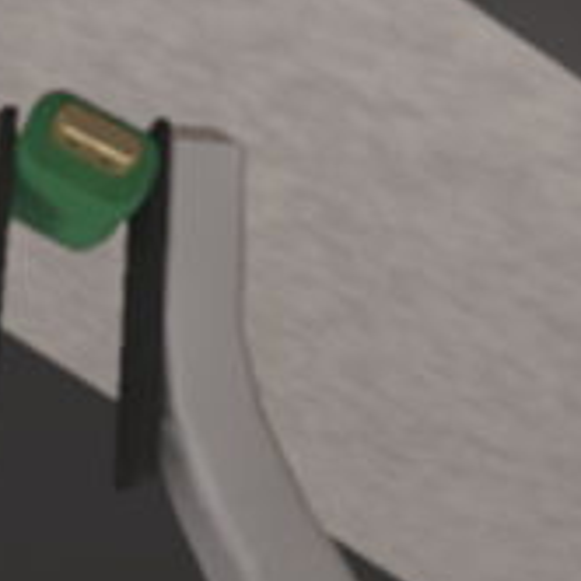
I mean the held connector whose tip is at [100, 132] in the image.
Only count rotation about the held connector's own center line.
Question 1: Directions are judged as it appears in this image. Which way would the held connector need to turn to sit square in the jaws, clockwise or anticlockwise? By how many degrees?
Anticlockwise, 22 degrees
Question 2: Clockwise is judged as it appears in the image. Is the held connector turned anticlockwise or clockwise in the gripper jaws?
Clockwise
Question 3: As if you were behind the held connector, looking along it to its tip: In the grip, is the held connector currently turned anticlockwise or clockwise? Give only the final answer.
Anticlockwise
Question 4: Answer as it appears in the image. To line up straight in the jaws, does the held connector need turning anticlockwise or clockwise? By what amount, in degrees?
Anticlockwise, 22 degrees
